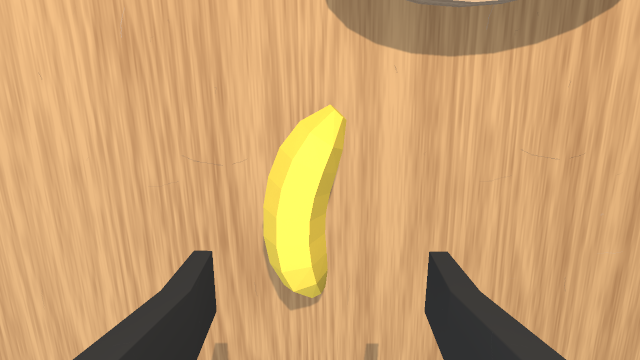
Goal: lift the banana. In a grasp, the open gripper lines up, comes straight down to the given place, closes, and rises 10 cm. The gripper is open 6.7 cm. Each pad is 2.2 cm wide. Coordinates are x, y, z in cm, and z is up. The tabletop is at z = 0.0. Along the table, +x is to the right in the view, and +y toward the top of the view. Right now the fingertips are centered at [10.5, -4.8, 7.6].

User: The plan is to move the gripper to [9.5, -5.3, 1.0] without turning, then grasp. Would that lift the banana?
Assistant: Yes.

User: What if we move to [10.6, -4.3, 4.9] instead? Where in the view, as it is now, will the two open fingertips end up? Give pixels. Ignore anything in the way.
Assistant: [232, 232] and [411, 233]

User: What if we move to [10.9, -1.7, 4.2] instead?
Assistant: [240, 162] and [420, 162]
